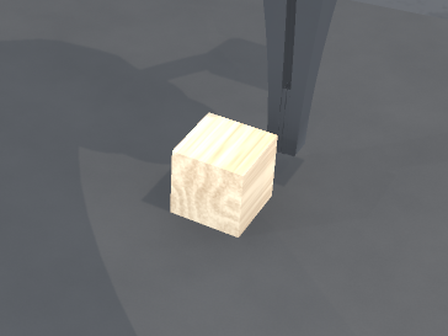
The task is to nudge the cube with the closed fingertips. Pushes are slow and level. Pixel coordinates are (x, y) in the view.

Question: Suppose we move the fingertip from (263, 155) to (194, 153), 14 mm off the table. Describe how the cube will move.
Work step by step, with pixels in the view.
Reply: In the view, it goes mostly left.
The center of mass is at (223, 174). Projected to the push's height, it's at (222, 181).
The push's line passes above the center of mass.
Pushing left, above the center of mass, turns it counterclockwise.
Answer: It slides, and turns counterclockwise by about 20° (seen from above).
